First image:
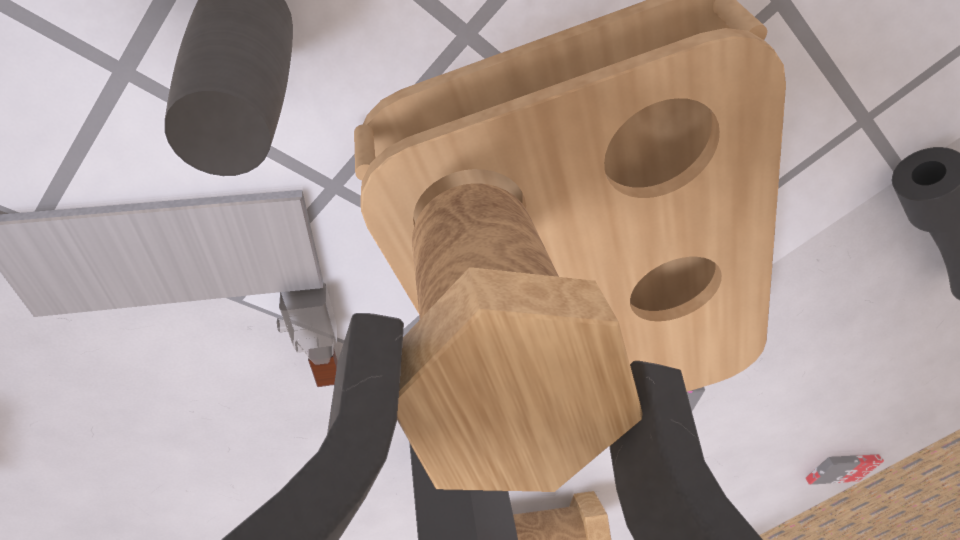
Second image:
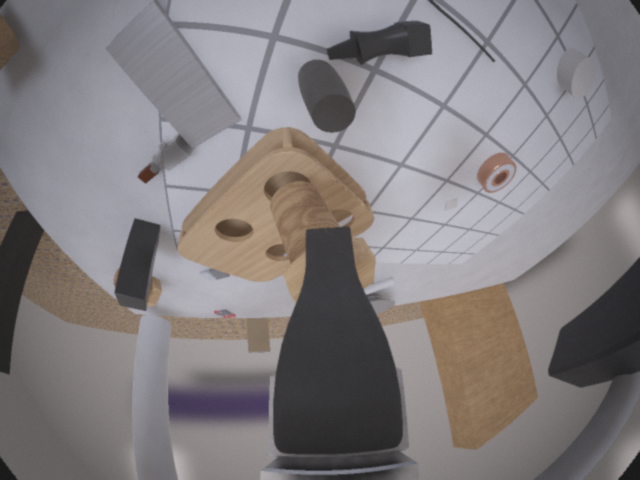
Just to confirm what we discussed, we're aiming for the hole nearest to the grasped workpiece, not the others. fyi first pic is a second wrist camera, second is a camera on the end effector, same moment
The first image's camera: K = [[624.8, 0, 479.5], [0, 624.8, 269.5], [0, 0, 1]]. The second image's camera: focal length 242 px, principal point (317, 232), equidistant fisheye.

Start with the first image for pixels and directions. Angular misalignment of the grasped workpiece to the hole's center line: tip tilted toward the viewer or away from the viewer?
away

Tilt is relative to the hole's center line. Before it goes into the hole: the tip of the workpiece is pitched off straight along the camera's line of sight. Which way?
Away from the lens

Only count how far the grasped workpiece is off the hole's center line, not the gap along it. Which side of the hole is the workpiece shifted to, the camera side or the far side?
The camera side, 4.0 mm.

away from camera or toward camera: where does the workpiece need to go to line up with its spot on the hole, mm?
away from camera, 4.0 mm
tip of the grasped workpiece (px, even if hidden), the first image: (472, 236)
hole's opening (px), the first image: (470, 216)
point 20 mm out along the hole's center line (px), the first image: (482, 271)
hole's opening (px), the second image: (287, 189)
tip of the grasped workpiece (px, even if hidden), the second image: (293, 200)
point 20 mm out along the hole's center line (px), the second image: (290, 214)
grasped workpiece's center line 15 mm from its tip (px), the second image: (302, 217)
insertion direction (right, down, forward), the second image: [-0.15, -0.82, 0.56]
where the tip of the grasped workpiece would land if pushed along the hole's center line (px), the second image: (292, 185)
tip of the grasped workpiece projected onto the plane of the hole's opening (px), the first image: (465, 204)

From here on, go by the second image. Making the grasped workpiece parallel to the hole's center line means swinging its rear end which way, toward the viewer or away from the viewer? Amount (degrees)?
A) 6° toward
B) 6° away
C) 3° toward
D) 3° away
B

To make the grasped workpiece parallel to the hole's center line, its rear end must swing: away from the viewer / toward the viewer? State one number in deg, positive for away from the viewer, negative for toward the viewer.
6

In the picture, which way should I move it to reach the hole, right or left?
left

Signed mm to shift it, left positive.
3.0 mm

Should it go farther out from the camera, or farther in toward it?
Farther out from the camera, 2.7 mm.
